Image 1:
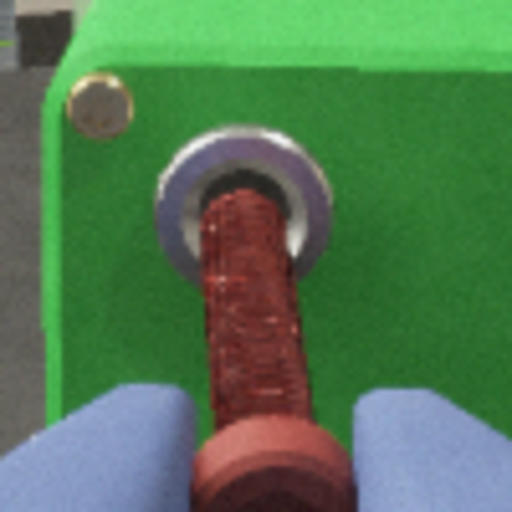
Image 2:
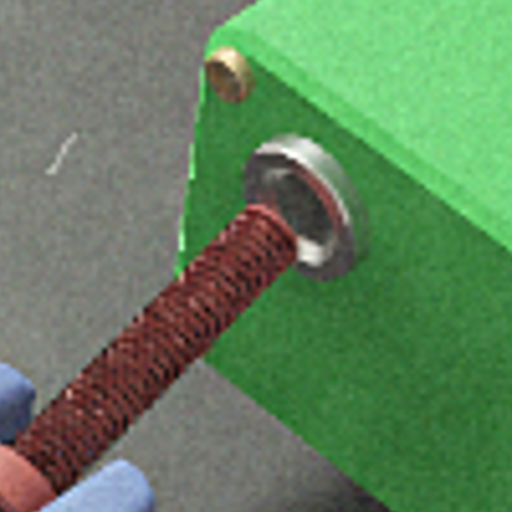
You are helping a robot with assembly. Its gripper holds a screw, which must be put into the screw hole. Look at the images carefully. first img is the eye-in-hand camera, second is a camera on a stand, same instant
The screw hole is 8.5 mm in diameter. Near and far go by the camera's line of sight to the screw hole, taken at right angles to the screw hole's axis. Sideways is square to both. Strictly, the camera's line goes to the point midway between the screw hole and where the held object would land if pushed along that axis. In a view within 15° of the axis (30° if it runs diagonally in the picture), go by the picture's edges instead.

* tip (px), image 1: [243, 229]
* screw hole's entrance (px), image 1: [244, 218]
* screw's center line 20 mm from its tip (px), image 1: [255, 342]
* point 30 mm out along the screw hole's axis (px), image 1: [236, 319]
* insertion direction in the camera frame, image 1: [-0.03, -0.26, 0.97]
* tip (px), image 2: [272, 232]
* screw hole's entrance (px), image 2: [295, 215]
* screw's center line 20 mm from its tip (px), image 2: [151, 353]
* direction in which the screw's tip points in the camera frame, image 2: [0.68, -0.58, 0.45]
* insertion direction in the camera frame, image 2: [0.74, -0.40, 0.55]
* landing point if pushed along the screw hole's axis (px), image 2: [295, 216]
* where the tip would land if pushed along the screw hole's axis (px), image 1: [243, 219]

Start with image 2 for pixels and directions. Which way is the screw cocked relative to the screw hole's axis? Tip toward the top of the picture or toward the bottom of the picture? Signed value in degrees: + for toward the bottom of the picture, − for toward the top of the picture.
-9

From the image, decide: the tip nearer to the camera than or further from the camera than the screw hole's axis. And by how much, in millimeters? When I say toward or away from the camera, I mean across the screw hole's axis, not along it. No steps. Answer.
0.1 mm further

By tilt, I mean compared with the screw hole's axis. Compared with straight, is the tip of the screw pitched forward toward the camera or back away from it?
The tip is pitched forward toward the camera.

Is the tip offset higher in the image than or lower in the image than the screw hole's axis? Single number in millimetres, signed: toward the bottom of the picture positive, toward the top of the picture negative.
0.0

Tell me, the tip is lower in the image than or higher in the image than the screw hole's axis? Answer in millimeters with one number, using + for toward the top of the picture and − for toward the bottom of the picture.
0.0

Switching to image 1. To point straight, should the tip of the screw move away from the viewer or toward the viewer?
away

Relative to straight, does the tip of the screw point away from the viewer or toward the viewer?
toward

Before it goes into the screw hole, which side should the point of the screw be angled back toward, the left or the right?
It should be angled back toward the right.
